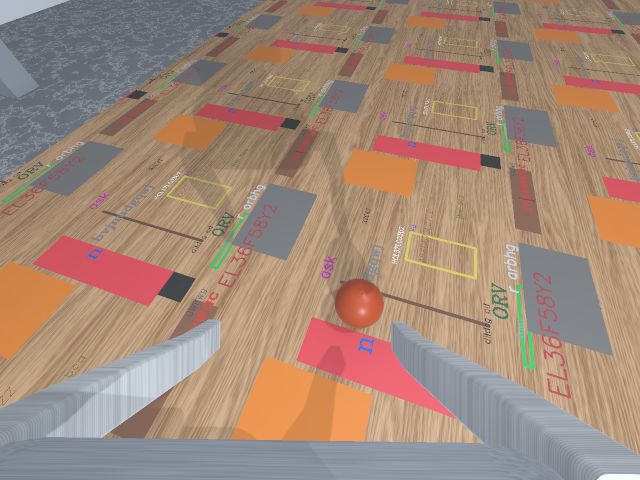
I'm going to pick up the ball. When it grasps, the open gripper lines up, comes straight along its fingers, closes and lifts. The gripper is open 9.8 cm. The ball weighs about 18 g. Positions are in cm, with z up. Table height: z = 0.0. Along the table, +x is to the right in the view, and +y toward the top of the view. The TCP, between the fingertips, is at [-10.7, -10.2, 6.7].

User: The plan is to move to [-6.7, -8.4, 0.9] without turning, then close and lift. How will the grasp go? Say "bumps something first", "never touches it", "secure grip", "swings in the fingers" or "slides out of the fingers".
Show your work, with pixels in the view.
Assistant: Open fingertips: [298, 331] and [423, 332]
Their height above the table: 0.9 cm
Way in: clear.
The fingers overlap it by 1.0 cm from their tips.
They meet a corner or a slope.
That's too steep for friction to hold.
Answer: slides out of the fingers
